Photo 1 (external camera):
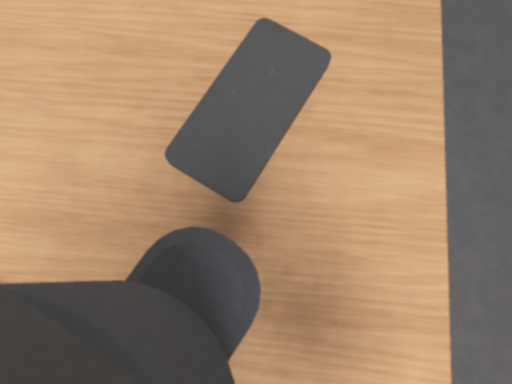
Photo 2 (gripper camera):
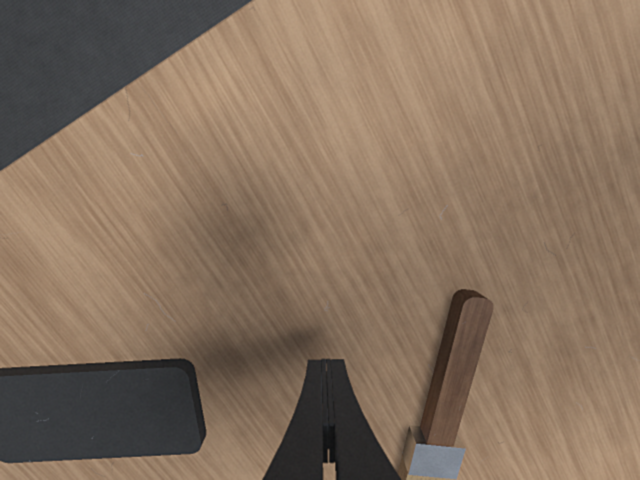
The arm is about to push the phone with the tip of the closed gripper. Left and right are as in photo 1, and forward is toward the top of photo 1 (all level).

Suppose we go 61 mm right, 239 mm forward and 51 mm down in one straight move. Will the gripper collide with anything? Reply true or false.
true
